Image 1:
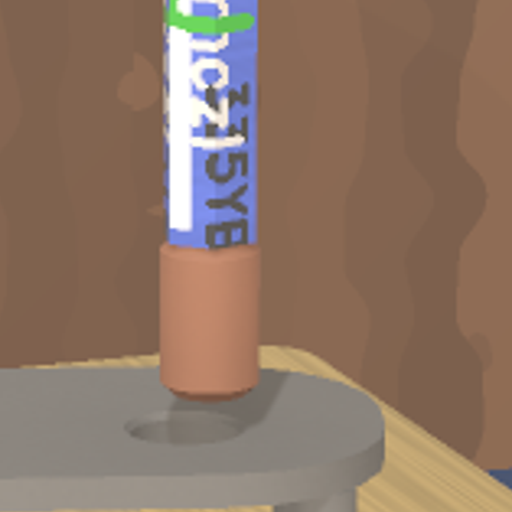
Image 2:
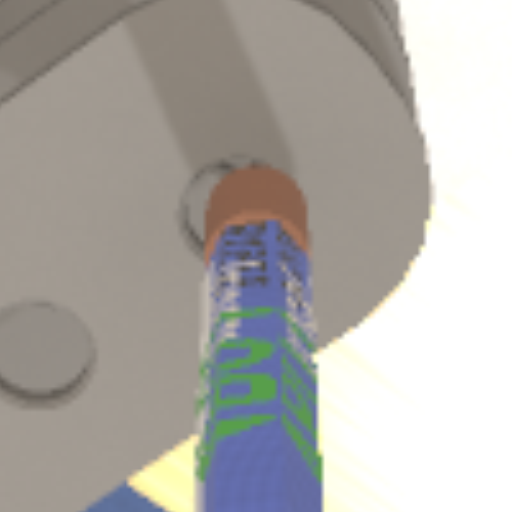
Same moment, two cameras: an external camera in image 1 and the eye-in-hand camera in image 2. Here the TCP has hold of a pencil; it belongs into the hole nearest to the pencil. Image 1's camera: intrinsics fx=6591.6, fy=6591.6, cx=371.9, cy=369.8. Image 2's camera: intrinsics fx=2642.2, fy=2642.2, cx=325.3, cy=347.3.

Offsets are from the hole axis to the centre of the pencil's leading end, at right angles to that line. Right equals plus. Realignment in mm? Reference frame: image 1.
-1.9 mm
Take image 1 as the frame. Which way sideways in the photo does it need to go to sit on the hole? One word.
left
